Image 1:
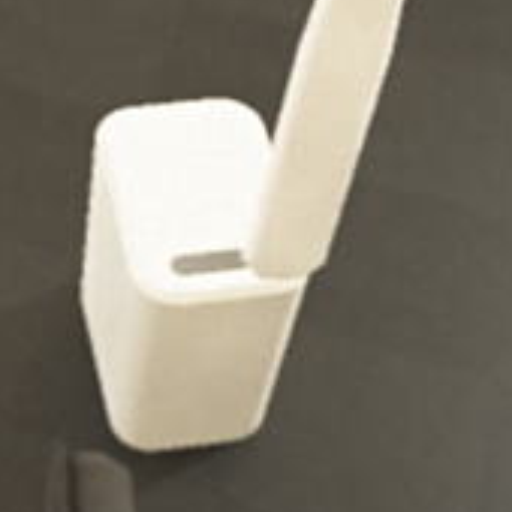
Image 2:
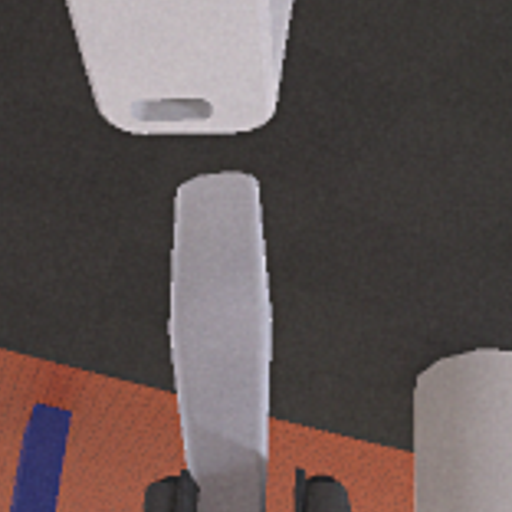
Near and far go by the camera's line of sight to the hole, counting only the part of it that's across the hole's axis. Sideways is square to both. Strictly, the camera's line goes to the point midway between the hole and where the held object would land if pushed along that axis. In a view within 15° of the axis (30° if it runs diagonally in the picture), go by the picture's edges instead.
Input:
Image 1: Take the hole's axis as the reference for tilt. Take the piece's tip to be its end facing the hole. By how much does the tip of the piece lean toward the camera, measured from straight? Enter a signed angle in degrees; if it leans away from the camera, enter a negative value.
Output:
21°
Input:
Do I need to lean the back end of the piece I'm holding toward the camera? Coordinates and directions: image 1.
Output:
Yes.
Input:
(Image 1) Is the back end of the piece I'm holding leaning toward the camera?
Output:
No.
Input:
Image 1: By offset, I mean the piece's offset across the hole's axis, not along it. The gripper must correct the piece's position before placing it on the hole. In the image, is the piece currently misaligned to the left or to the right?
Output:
To the right
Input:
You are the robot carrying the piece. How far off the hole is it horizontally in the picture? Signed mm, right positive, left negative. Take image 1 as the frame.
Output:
+14 mm
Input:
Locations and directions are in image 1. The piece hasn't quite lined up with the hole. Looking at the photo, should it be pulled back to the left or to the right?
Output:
It should be pulled back to the left.
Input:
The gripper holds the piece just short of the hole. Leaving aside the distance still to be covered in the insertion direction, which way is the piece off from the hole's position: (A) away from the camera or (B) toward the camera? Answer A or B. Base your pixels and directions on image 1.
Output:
B
